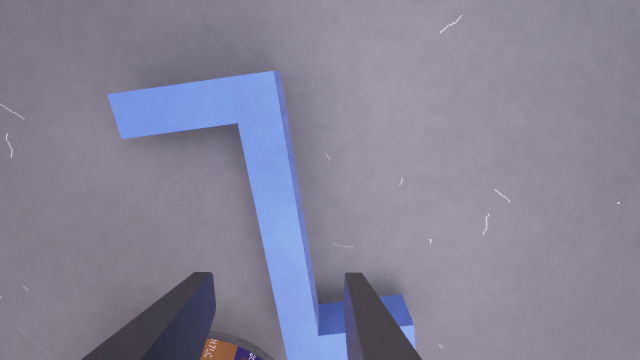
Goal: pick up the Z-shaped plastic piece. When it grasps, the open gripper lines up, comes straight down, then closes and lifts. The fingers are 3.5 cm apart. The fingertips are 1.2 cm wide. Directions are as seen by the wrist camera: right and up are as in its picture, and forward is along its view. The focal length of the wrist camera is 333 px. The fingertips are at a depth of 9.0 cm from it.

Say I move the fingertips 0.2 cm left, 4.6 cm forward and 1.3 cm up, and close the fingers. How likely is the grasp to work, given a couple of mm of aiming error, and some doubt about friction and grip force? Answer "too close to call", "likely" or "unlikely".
likely

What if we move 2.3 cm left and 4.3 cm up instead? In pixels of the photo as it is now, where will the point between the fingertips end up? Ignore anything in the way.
(194, 130)
